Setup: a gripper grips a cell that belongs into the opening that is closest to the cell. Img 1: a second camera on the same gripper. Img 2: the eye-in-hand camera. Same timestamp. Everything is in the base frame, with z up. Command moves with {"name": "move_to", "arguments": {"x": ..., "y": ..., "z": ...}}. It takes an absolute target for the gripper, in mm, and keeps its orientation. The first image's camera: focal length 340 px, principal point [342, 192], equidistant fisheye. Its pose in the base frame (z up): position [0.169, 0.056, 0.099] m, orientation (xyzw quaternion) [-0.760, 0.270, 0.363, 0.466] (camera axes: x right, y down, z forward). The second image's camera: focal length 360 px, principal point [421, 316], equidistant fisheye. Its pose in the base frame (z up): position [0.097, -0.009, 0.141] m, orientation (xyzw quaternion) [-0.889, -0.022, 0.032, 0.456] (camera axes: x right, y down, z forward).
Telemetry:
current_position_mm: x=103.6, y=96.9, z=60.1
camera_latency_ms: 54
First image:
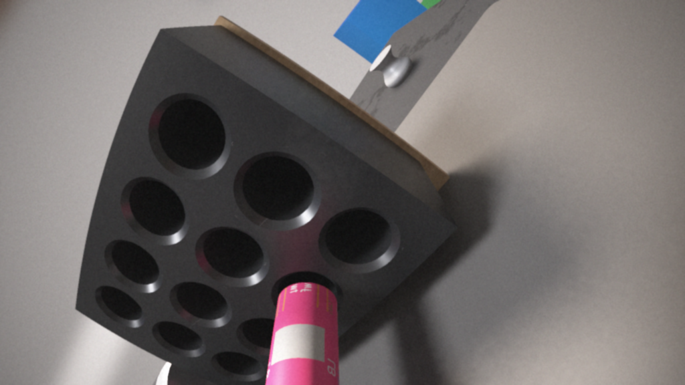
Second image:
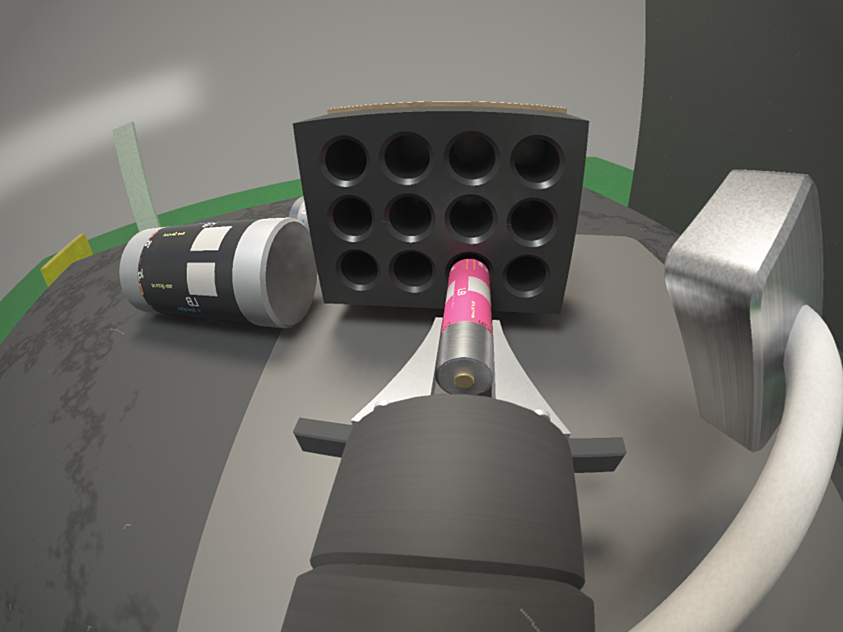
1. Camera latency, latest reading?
54 ms
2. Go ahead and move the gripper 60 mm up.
{"name": "move_to", "arguments": {"x": 103.6, "y": 96.9, "z": 120.1}}
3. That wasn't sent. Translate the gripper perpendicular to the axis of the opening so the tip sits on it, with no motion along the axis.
{"name": "move_to", "arguments": {"x": 103.5, "y": 96.9, "z": 60.4}}
